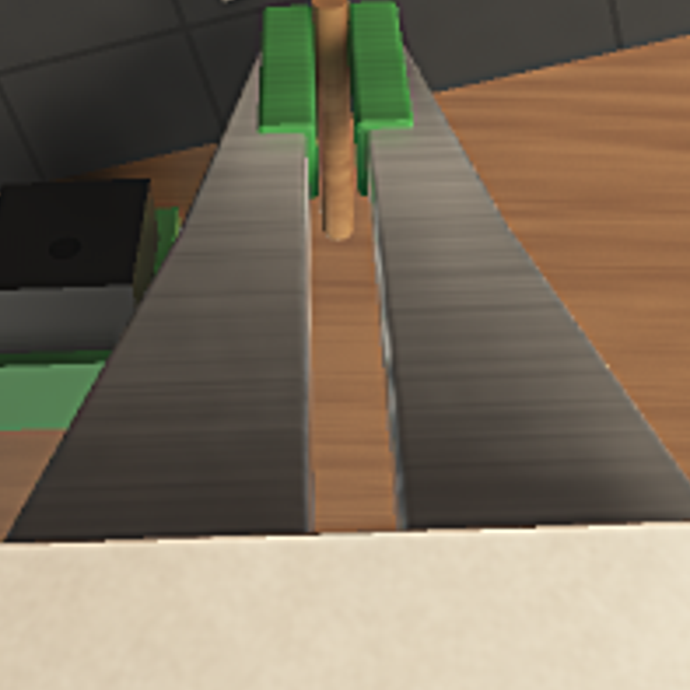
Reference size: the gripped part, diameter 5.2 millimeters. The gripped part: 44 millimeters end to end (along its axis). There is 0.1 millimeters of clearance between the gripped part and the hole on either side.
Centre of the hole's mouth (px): [65, 248]
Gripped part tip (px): [338, 236]
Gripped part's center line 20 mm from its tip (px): [334, 135]
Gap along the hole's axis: 0.003 m
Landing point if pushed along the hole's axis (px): [339, 249]
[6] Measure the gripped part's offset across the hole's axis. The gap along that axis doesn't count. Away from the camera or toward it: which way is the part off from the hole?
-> toward
